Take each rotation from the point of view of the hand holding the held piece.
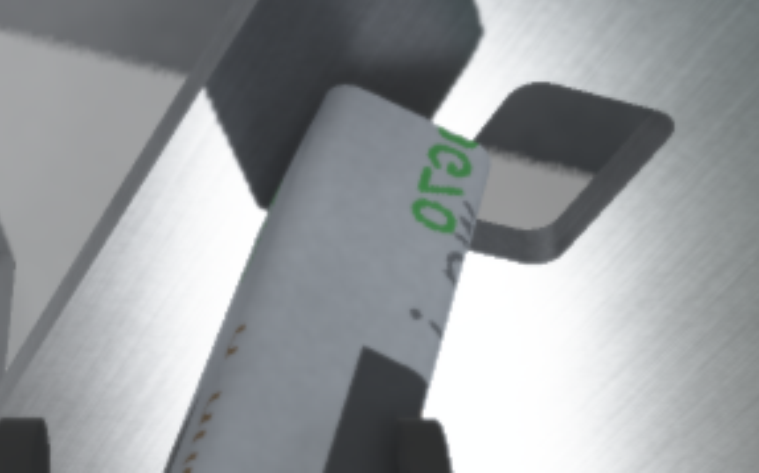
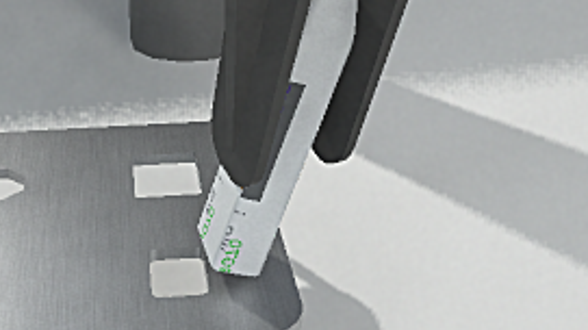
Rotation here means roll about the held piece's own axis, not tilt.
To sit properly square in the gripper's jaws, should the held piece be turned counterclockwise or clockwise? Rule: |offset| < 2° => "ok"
counterclockwise
